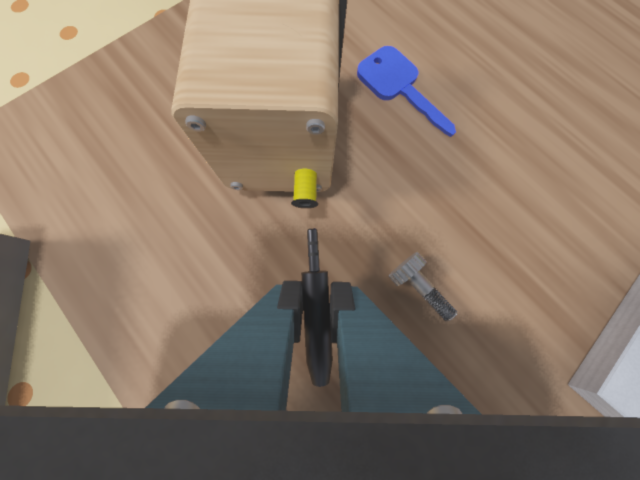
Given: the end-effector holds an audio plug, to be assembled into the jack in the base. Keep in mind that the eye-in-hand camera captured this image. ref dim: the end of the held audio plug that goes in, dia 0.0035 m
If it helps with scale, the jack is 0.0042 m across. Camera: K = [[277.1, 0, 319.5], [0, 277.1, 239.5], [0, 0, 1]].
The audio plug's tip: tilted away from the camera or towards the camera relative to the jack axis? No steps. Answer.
towards
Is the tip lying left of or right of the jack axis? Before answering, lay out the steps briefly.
Tip at [312, 228], jack at [304, 203]
Gap along the axis ≈ 8.4 mm
Pushed straight in, it lands at [312, 203]
Its miss has a component of 8.0 px right
Scale that way ≈ 3.04 px/mm
Offset = 8.0 / 3.04 = 2.6 mm
=> right
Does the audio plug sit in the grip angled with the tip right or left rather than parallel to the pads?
left
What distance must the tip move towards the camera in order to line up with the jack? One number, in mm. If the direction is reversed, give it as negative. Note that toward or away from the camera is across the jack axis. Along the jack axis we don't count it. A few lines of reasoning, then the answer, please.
Tip at [312, 228], jack at [304, 203]
Gap along the axis ≈ 8.4 mm
Pushed straight in, it lands at [312, 203]
Its miss has a component of 0.2 px towards the camera
Scale that way ≈ 1.1 px/mm
Offset = 0.2 / 1.1 = 0.2 mm
=> -0.2
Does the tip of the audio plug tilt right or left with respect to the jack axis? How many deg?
5° left
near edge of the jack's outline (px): [304, 201]
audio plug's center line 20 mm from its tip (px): [315, 290]
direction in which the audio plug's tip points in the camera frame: [-0.06, -1.00, 0.01]
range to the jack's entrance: 9.2 cm
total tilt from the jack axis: 14°
